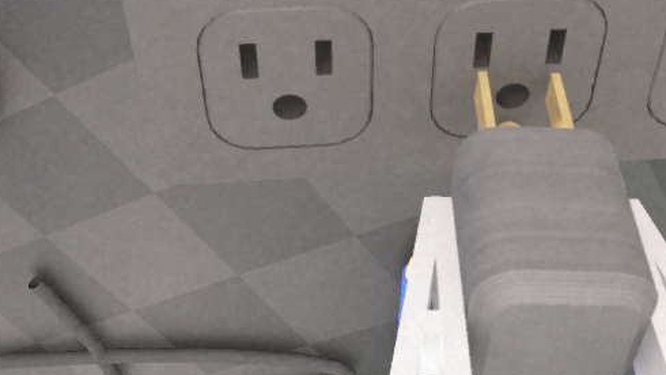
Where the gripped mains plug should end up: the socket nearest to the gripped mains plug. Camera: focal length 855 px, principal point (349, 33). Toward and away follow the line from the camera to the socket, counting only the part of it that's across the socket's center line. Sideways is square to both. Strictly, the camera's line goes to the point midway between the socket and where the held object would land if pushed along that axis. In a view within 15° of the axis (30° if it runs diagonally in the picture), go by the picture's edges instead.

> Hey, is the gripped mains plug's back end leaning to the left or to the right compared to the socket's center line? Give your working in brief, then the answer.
Tip at (512, 105)
30 mm back along its center line: (537, 239)
If it were straight, that would be at (554, 238)
The difference has a component of 16.6 px to the left
At about 6.61 px/mm, that's 16.6 / 6.61 = 2.5 mm
Its back end leans asin(2.5 / 30) = 5° that way, so its tip points to the right
So: Left
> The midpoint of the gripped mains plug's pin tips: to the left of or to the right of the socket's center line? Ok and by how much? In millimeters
Left, 2.6 mm
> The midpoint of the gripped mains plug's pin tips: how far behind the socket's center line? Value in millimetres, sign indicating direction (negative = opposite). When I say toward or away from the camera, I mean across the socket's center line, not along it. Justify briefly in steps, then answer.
Tip at (512, 105), socket at (516, 71)
Gap along the axis ≈ 0.7 mm
Pushed straight in, it lands at (511, 103)
Its miss has a component of 28.9 px away from the viewer
Scale that way ≈ 4.09 px/mm
Offset = 28.9 / 4.09 = 7.1 mm
So: 7.1
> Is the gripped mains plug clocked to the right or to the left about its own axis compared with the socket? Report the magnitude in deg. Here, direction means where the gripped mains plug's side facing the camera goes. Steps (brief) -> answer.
Across its tip, its midline runs from (472, 104) to (551, 106)
Matched to the socket, that would run from (472, 105) to (551, 106)
So it's rolled about 2° to the right
So: Right, 2°
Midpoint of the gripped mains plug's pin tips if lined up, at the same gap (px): (516, 73)
